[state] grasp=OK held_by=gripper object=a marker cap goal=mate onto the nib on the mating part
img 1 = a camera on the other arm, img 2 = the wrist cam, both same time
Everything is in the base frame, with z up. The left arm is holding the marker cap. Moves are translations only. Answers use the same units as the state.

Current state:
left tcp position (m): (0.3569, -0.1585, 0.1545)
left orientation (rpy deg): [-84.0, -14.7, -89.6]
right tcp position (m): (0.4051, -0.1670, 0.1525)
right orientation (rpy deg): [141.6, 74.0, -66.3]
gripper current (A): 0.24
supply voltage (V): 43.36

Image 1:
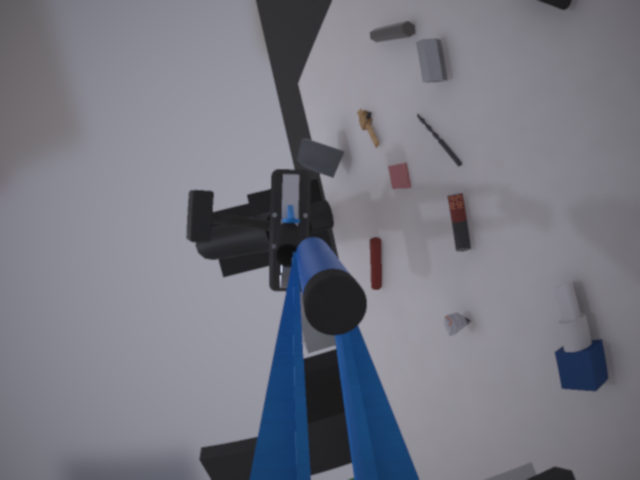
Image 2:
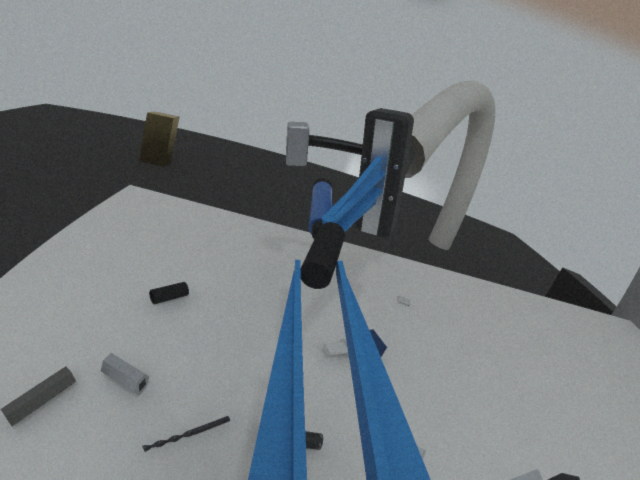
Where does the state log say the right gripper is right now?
(0.4051, -0.1670, 0.1525)
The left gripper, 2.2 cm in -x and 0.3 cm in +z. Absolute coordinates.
(0.3349, -0.1585, 0.1575)
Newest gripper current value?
0.24 A
